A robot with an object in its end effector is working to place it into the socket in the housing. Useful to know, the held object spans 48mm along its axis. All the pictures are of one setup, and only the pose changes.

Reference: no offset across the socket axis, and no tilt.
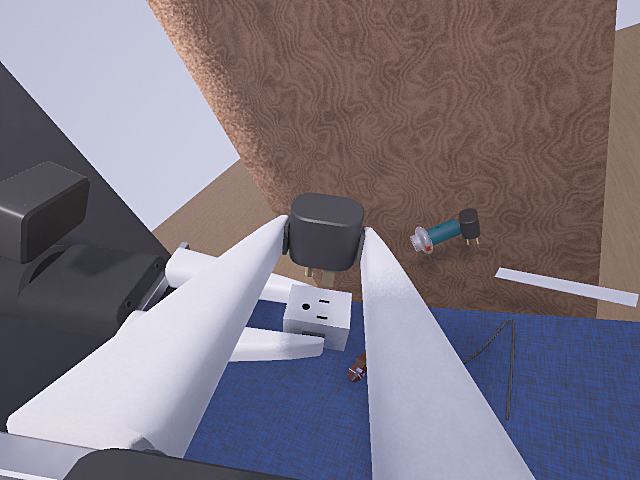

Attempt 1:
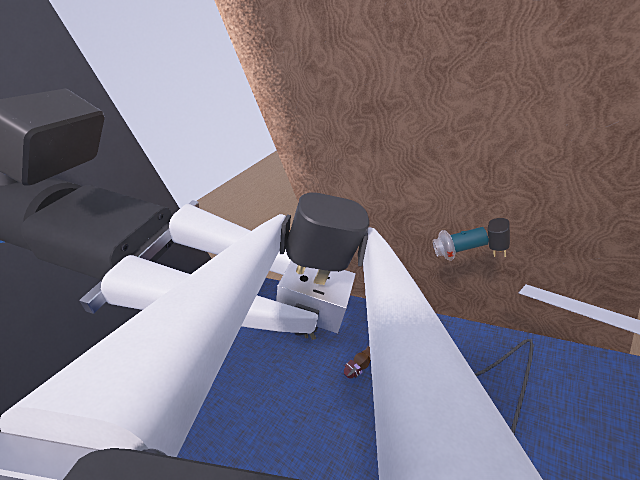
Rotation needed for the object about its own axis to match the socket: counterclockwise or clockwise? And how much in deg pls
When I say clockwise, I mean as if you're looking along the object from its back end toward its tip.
clockwise, 19°

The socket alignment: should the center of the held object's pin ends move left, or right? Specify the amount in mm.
right, 3.0 mm

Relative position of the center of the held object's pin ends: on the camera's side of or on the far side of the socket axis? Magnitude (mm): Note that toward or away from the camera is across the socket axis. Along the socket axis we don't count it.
camera's side, 0.7 mm

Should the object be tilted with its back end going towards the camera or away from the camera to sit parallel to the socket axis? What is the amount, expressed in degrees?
away, 1°

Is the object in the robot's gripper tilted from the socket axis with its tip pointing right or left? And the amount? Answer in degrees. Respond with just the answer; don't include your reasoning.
left, 7°

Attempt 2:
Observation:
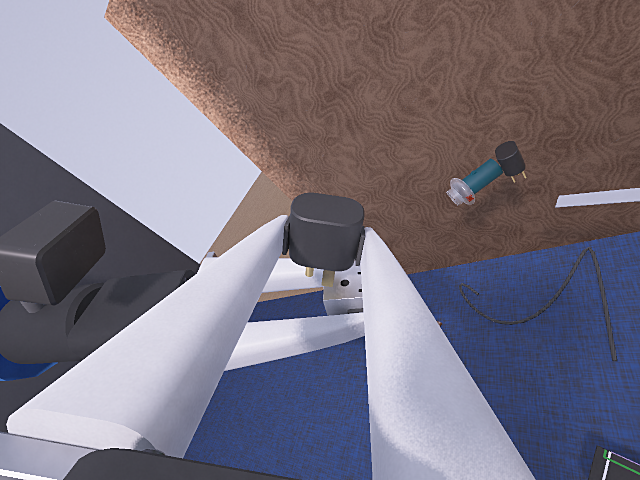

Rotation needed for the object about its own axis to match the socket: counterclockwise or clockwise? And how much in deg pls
counterclockwise, 4°

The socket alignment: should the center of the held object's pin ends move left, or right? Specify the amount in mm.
right, 19.1 mm

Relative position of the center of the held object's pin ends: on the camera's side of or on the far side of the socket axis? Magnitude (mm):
far side, 5.5 mm

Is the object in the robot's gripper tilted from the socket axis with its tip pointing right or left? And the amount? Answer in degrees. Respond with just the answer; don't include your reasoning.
left, 16°
